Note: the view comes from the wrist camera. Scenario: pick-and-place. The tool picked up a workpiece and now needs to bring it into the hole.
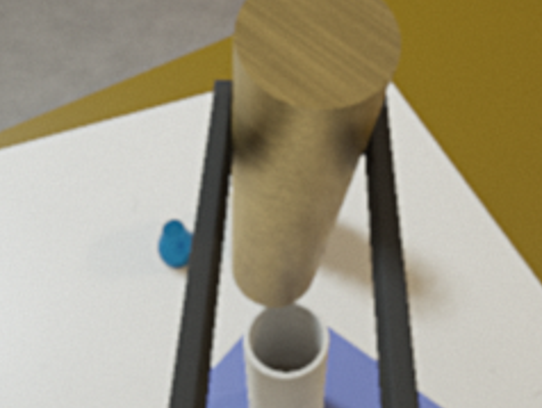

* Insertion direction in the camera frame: [0.00, 0.70, 0.72]
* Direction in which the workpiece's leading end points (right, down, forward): [-0.07, 0.48, 0.87]
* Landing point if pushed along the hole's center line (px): (275, 332)
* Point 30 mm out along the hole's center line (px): (286, 292)
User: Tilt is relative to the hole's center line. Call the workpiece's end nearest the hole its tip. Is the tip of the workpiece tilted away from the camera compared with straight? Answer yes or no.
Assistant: yes
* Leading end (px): (273, 264)
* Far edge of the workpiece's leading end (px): (274, 224)
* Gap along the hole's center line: 43.9 mm
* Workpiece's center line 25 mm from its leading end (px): (278, 238)
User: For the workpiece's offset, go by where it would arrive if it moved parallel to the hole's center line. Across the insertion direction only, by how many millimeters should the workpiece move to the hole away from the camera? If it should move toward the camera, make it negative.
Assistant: -1.6 mm
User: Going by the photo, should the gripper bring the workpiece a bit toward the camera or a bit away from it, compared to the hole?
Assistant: A bit toward the camera, 1.6 mm.
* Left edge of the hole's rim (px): (248, 337)
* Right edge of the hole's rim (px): (324, 336)
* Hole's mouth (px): (286, 336)
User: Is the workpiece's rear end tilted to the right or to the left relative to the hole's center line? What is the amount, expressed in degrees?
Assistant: 3.9° right
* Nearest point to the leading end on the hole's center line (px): (286, 269)
